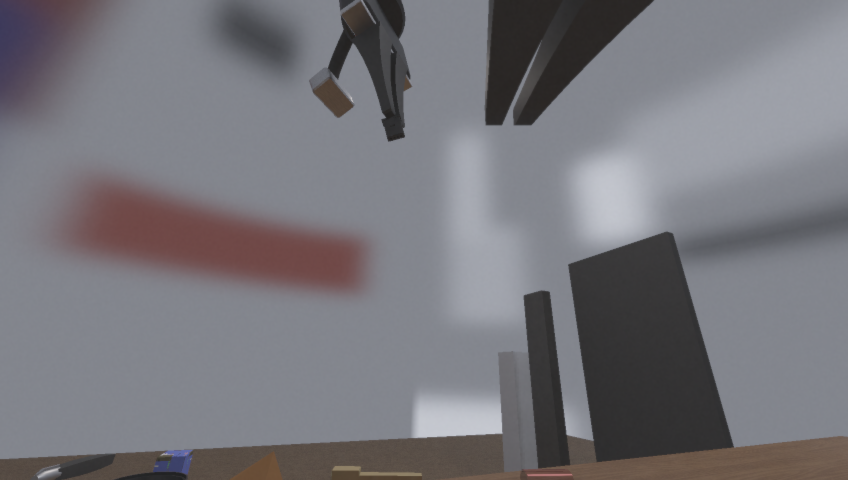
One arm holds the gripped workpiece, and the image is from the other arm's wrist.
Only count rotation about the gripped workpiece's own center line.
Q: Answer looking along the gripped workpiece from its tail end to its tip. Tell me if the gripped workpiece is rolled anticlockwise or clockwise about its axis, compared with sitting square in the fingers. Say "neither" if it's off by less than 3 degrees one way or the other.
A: Anticlockwise
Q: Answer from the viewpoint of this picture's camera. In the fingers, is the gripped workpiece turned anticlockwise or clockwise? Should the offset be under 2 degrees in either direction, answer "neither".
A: Clockwise
